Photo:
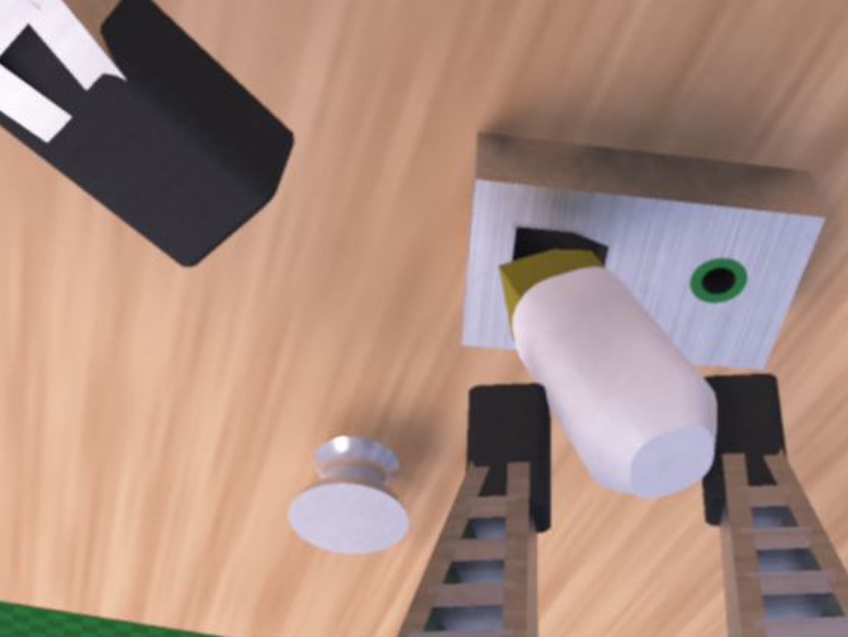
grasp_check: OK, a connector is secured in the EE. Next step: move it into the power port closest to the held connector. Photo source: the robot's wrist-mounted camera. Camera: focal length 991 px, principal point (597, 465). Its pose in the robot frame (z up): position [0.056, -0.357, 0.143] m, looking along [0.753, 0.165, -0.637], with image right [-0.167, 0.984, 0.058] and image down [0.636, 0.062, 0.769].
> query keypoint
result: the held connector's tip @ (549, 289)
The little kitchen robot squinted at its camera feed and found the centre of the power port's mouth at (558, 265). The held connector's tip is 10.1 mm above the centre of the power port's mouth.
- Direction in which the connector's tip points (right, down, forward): [-0.37, -0.60, 0.71]
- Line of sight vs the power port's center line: 39°
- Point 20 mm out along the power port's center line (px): (562, 349)
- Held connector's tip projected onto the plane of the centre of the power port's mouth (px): (548, 248)

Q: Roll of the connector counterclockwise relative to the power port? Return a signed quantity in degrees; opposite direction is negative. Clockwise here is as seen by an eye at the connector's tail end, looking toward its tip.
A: 13

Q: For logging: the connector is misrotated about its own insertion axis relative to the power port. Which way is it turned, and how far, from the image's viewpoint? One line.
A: counterclockwise 13 degrees

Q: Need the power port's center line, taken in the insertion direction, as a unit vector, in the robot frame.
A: [0.00, 0.00, -1.00]

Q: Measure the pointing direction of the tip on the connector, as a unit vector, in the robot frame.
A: [0.22, -0.28, -0.93]

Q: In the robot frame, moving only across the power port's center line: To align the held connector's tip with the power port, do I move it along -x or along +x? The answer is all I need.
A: +x

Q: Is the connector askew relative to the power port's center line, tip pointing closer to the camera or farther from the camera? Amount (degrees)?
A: Farther, 10°

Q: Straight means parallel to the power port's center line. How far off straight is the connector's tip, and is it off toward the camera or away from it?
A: 10°, away from the camera

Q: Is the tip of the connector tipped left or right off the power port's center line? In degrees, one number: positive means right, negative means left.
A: -18

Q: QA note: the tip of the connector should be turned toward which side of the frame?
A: Right

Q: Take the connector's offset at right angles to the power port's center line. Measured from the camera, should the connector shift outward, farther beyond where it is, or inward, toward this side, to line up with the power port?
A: Outward

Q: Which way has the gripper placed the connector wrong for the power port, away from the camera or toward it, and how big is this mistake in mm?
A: Toward the camera, 3.6 mm.

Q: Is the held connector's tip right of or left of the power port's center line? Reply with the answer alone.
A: Left

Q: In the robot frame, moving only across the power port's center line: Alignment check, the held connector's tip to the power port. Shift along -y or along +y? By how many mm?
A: +y, 2.1 mm
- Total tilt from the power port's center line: 21°
